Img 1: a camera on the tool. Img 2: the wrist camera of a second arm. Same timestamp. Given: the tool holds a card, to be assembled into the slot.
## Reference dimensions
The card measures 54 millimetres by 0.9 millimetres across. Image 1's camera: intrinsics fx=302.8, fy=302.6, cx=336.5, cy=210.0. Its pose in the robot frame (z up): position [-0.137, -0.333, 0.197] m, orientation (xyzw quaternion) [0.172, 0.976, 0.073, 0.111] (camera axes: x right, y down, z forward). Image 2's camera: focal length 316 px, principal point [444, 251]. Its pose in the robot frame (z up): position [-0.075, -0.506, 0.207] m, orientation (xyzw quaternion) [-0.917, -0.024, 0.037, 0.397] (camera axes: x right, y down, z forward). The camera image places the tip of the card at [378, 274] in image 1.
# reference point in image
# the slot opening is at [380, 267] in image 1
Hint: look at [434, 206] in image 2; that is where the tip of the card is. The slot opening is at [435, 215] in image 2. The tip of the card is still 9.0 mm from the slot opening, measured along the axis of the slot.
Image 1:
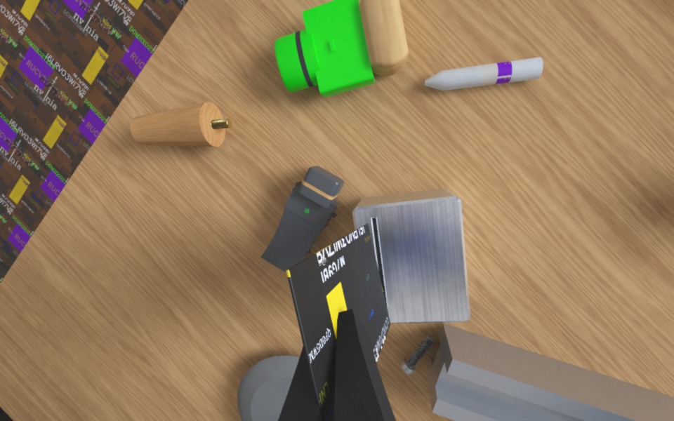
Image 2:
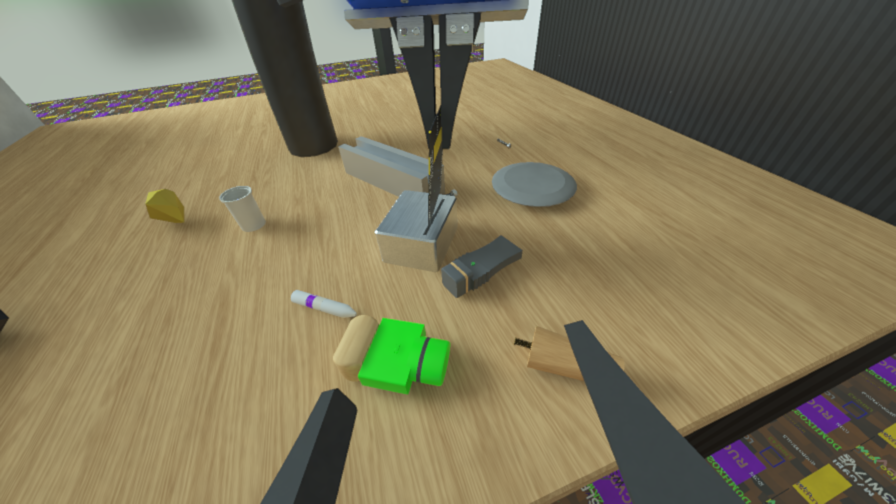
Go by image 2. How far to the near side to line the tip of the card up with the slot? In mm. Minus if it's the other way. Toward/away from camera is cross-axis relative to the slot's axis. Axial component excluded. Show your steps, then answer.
Image 2: tip at [434, 206], slot at [435, 215]
Image 1: tip at [378, 274], slot at [380, 267]
Let g be the gap along the axis, d the offset away from image 2's camera, and s the offset to the right in image 2
s ≈ 0.4 mm
In image 2 it looks 7.4 mm out along the axis: 0.81 g + 0.59 d = 7.4
In image 1 it looks -0.2 mm across the axis (right is positive): 0.58 d - 0.81 s = -0.2
Solving: g = 9.0 mm, d = 0.2 mm
Answer: 0.2
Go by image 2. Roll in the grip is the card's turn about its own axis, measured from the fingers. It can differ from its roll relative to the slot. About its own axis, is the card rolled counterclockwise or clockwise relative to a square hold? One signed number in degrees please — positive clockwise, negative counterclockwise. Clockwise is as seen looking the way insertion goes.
7
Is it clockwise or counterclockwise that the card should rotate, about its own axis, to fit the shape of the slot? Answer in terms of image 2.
Clockwise
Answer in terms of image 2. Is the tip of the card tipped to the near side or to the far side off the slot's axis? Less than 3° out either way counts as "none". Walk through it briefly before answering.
If it were straight, the card would be seen about 55° from end-on
It's seen about 47° from end-on
Its tail end leans 55 - 47 = 8° to the near side, so its tip points to the far side
Answer: Far side
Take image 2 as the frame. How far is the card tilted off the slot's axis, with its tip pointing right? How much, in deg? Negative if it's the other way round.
-5
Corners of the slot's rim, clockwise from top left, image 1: [372, 218], [375, 218], [387, 313], [384, 313]
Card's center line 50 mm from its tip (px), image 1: [351, 314]
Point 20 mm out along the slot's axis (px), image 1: [377, 282]
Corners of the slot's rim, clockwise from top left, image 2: [442, 198], [445, 198], [426, 234], [423, 234]
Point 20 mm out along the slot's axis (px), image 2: [433, 196]
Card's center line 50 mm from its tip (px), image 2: [436, 157]
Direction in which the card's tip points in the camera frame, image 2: [-0.05, 0.63, 0.77]
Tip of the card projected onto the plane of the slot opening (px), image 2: [435, 215]
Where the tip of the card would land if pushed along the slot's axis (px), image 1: [379, 267]
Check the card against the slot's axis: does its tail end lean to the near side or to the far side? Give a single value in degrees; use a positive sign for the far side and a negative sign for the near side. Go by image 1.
-4
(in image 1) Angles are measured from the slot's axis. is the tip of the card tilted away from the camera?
yes
